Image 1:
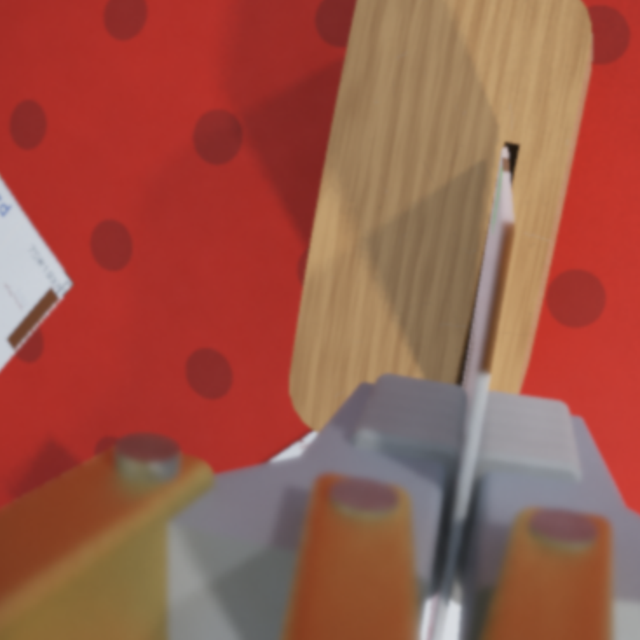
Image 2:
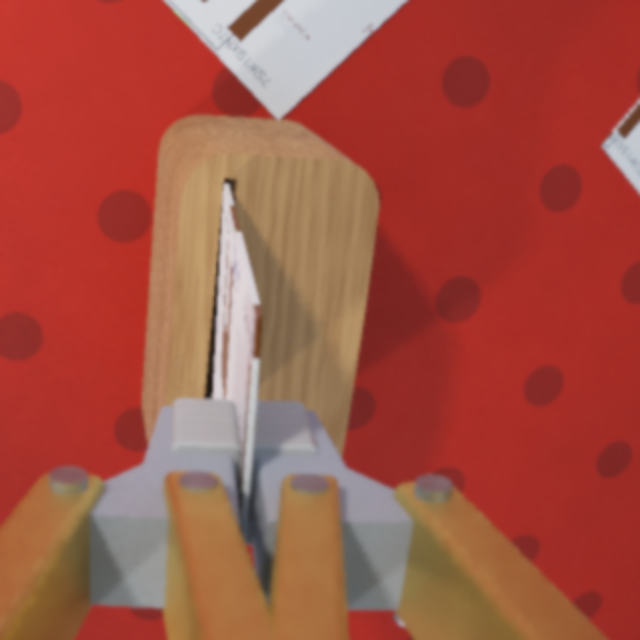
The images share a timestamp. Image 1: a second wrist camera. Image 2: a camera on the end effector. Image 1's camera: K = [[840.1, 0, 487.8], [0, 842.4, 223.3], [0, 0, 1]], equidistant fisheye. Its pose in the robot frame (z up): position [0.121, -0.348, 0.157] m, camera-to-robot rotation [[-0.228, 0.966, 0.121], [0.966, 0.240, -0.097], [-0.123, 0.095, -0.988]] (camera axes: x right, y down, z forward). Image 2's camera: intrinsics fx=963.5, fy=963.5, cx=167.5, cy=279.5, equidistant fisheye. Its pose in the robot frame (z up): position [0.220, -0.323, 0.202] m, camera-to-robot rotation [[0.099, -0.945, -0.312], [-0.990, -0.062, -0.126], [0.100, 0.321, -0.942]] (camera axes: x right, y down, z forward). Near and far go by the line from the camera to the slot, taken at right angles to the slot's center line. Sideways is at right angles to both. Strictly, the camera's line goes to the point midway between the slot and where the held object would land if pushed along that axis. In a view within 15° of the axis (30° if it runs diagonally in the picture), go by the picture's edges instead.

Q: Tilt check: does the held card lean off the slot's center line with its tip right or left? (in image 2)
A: Right
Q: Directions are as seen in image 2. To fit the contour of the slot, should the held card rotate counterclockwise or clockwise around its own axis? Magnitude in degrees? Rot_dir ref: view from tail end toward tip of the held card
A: Clockwise, 2 degrees
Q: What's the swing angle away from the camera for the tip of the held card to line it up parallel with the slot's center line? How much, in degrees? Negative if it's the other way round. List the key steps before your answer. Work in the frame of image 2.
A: If it were straight, the held card would be seen about 22° from end-on
It's seen about 18° from end-on
Its tail end leans 22 - 18 = 4° towards the camera, so its tip points away from the camera
So: -4
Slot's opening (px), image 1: (480, 299)
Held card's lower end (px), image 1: (479, 300)
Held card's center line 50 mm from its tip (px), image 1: (467, 404)
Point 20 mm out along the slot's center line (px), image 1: (463, 322)
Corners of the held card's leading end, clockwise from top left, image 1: (501, 155), (506, 156), (459, 434), (454, 433)
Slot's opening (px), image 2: (219, 307)
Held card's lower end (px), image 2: (219, 309)
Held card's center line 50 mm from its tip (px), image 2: (231, 404)
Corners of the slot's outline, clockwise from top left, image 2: (223, 178), (237, 178), (214, 425), (201, 424)
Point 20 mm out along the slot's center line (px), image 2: (234, 343)
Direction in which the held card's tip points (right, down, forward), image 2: [0.01, -0.28, 0.96]
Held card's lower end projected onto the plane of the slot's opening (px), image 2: (218, 307)
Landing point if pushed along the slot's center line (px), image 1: (480, 299)
